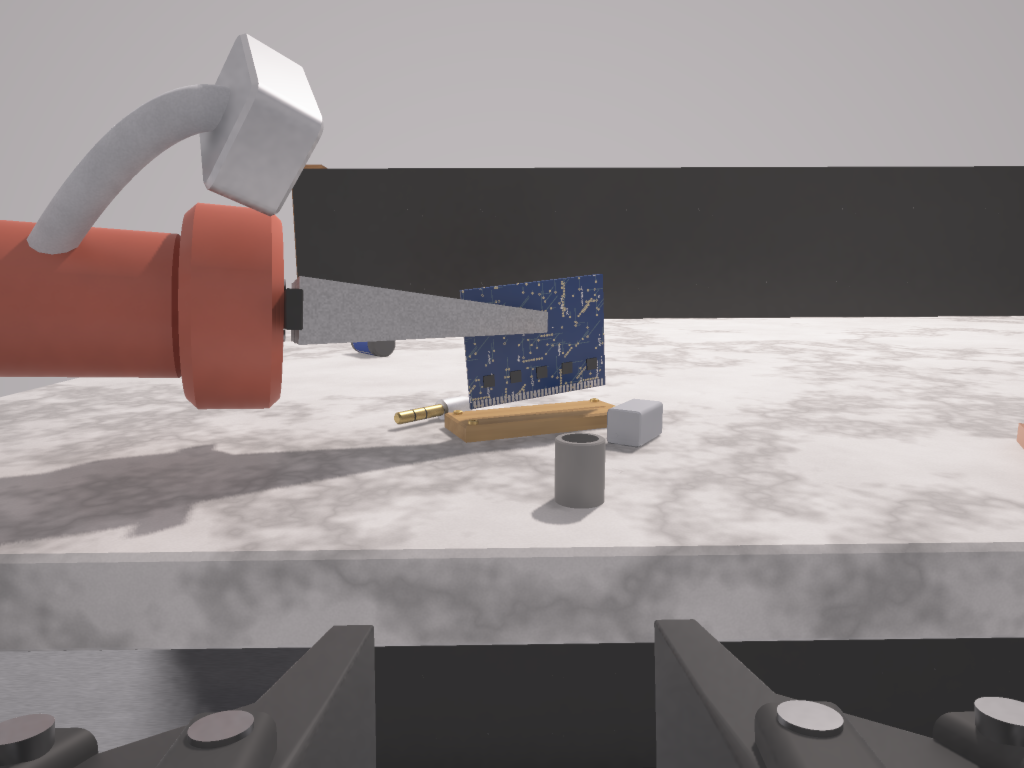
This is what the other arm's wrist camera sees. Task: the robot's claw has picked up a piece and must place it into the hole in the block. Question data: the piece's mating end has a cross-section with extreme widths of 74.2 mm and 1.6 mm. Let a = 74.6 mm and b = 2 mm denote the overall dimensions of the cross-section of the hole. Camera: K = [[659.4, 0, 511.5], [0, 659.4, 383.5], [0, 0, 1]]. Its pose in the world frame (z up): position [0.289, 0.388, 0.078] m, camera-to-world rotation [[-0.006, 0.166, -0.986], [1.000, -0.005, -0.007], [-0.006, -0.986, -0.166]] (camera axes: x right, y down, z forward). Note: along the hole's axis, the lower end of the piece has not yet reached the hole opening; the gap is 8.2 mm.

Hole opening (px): [540, 412]
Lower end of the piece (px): [540, 396]
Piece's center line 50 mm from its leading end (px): [534, 298]
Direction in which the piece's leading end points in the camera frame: [0.06, 0.96, 0.28]
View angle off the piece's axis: 72 deg
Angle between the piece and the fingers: 80 deg
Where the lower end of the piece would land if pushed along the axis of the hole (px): [539, 412]
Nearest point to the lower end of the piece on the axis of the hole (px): [540, 396]
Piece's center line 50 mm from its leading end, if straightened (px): [540, 296]
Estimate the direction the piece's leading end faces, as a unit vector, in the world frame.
[-0.12, 0.06, -0.99]
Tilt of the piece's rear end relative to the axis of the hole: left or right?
Left
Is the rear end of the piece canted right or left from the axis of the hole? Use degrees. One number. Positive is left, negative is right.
3
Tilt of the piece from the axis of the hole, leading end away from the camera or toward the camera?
Away
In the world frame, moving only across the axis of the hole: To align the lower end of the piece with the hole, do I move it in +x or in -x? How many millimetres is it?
Hard to tell from this view: somewhere between 7 mm -x and 4 mm +x. I'd look again from closer, or from another side.
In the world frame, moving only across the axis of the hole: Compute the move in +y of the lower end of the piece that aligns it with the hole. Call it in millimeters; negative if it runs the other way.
0
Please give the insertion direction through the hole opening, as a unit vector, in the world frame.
[0.00, 0.00, -1.00]
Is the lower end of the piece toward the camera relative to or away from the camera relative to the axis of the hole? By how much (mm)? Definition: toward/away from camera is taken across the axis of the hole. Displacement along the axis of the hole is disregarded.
Unclear from this view: probably between 3 mm toward and 7 mm away. I'd look again from closer, or from another side.
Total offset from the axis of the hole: 0 mm
